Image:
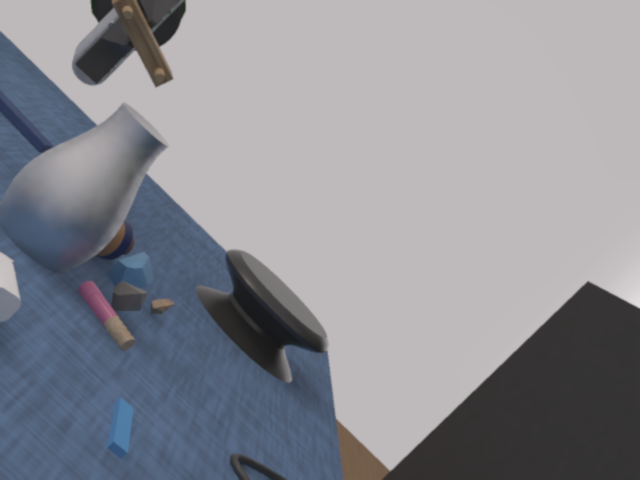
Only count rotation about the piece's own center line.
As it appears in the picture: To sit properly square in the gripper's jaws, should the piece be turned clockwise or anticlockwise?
anticlockwise

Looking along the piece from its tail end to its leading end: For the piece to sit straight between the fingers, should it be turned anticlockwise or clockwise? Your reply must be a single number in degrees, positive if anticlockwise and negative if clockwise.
-19

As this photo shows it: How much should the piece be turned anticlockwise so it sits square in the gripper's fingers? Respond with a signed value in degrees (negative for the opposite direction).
19
